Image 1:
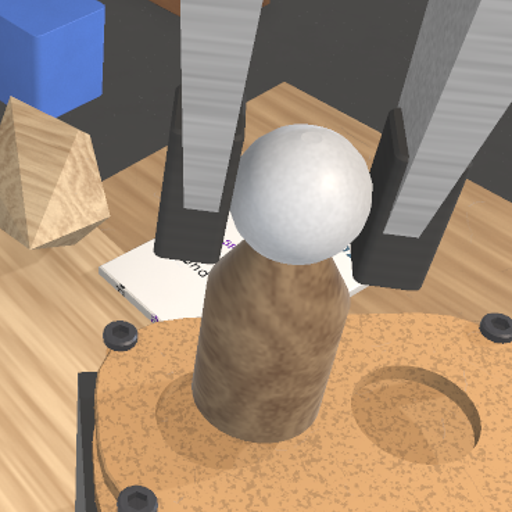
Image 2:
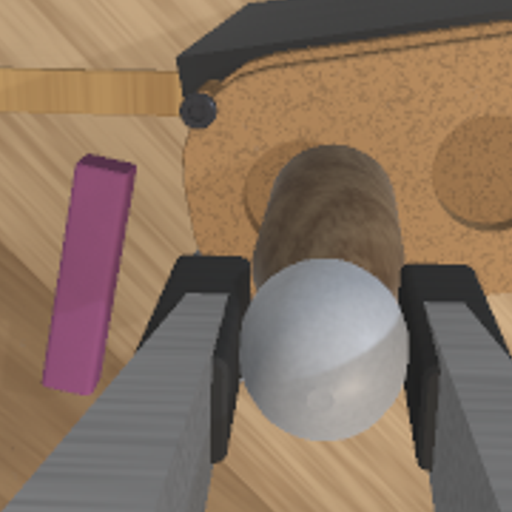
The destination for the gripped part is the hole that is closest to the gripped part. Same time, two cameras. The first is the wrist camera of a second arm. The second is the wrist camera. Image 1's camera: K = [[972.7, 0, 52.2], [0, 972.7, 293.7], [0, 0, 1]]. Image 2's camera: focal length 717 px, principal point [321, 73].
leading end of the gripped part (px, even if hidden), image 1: [255, 393]
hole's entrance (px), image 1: [218, 417]
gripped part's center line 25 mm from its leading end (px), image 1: [278, 287]
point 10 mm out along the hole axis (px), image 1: [225, 379]
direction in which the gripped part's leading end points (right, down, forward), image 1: [0.00, 0.71, 0.70]
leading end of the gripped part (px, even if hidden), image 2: [332, 203]
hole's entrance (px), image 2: [303, 198]
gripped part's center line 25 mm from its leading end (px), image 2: [328, 271]
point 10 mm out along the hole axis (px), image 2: [299, 220]
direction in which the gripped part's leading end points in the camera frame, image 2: [0.04, -0.20, 0.98]
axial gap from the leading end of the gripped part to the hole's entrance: 5.5 mm
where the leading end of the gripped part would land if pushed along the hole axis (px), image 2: [333, 191]
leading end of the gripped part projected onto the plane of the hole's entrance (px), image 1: [250, 413]
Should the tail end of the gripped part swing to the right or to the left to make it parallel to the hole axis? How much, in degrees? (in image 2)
0°
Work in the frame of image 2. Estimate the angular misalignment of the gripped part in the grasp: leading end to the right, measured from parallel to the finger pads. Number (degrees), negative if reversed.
2
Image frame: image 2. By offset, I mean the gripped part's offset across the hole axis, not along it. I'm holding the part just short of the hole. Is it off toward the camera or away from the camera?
It's off toward the camera.
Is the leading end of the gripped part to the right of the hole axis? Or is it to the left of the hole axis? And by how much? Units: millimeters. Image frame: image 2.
5.3 mm right
